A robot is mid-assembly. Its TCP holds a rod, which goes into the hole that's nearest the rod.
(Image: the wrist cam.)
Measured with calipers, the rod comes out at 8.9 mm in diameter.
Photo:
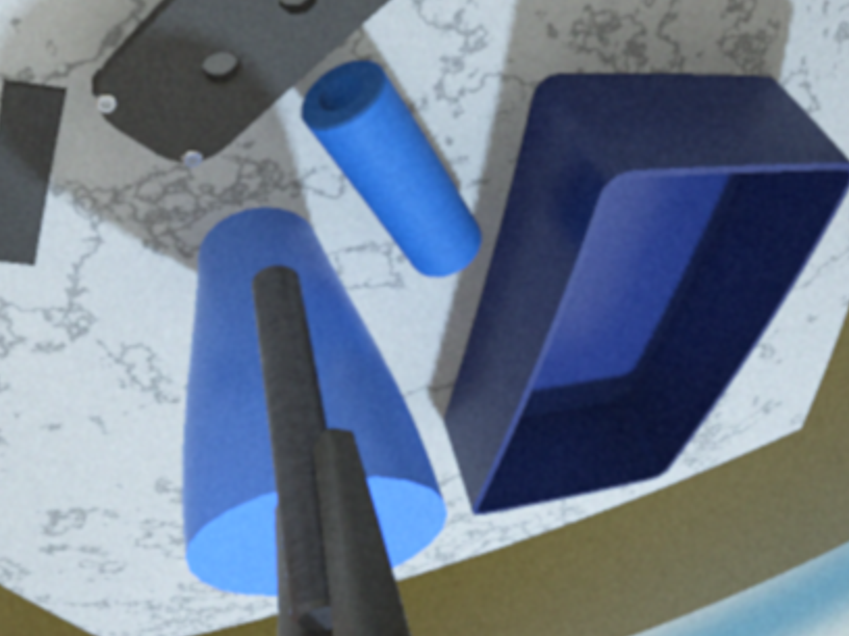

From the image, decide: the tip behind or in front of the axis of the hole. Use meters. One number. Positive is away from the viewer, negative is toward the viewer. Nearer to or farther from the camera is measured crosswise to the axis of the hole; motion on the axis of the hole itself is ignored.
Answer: 0.0010
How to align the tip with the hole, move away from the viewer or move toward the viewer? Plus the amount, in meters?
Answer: toward, 0.0010 m
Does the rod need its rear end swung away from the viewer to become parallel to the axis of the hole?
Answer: yes
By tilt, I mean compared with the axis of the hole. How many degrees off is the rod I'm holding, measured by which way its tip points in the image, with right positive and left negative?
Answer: 2°
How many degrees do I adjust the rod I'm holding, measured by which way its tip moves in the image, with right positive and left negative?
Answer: -2°
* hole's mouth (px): (221,70)
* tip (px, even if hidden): (275,280)
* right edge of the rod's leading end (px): (294,276)
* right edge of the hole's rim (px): (239,65)
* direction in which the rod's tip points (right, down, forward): [-0.06, -0.69, 0.72]
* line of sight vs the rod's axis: 41°
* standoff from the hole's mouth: 0.0730 m
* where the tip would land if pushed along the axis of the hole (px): (227,72)
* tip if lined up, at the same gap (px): (267,278)
